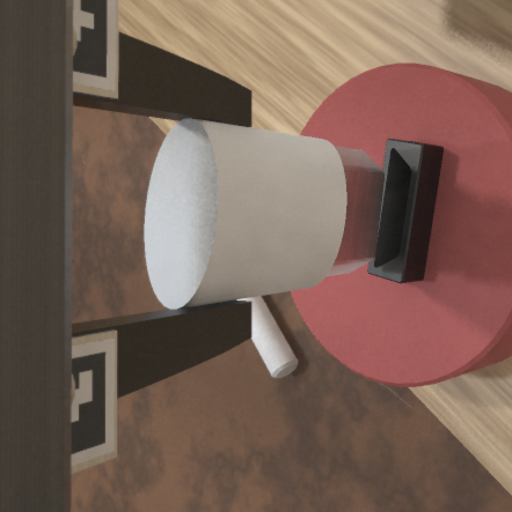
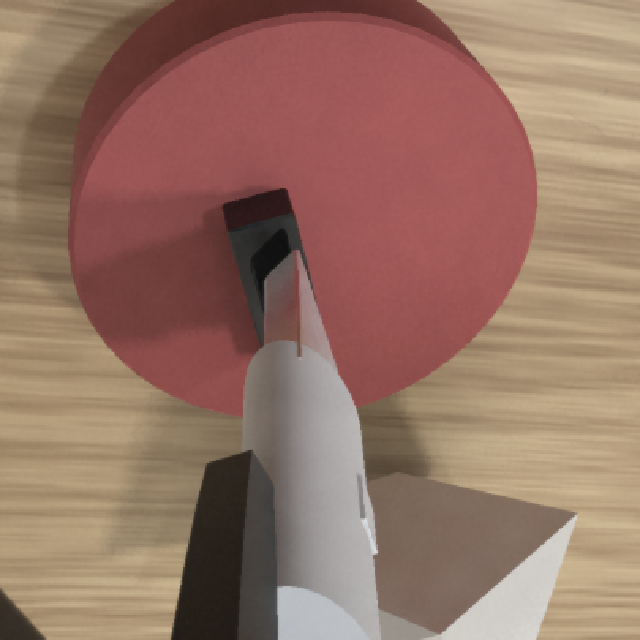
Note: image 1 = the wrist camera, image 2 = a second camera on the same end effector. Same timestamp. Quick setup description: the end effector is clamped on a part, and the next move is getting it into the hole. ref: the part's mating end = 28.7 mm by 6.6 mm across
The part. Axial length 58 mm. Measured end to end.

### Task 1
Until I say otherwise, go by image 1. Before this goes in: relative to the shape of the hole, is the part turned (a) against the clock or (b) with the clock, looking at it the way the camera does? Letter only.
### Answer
a
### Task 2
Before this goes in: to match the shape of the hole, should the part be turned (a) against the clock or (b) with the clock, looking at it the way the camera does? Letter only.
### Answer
b
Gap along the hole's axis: 6 mm
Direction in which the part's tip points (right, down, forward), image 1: [0.44, 0.01, 0.90]
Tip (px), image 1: (368, 213)
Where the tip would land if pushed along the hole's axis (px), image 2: (294, 295)
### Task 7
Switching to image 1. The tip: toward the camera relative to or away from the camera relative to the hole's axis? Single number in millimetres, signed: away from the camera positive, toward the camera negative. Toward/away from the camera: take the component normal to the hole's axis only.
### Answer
2
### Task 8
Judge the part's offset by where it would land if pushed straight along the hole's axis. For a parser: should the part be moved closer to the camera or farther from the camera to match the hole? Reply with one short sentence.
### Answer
It should be moved closer to the camera.
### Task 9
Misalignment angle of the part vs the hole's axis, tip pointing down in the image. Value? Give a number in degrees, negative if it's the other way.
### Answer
0
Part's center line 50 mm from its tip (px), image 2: (309, 602)
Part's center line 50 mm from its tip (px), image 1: (217, 214)
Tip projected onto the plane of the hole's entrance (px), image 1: (385, 213)
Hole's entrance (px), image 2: (282, 304)
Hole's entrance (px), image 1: (393, 210)
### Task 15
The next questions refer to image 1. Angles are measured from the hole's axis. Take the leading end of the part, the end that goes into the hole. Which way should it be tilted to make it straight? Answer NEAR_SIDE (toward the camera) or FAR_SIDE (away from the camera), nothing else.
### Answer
NEAR_SIDE
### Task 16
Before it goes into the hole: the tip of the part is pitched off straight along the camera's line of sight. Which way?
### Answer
Away from the lens
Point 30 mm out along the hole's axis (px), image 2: (315, 432)
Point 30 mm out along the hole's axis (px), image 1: (302, 209)
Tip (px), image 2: (300, 319)
